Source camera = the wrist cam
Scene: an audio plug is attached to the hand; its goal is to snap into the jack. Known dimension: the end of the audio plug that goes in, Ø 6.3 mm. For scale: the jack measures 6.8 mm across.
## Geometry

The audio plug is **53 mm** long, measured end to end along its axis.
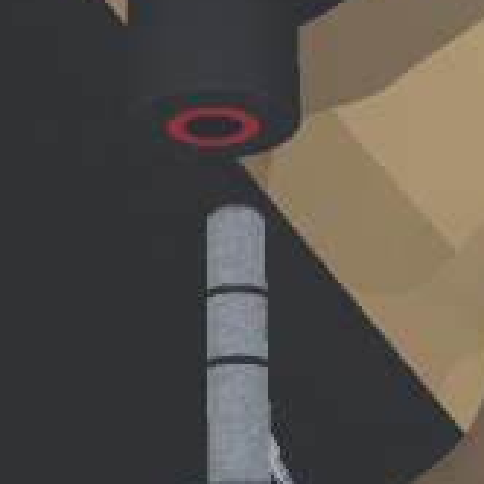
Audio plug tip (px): (235, 212)
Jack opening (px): (213, 126)
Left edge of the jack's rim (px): (183, 127)
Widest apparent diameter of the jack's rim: 60 px
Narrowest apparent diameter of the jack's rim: 24 px
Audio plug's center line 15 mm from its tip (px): (237, 346)
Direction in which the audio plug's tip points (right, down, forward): [-0.01, -0.95, 0.32]
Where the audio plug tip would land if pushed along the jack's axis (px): (233, 120)
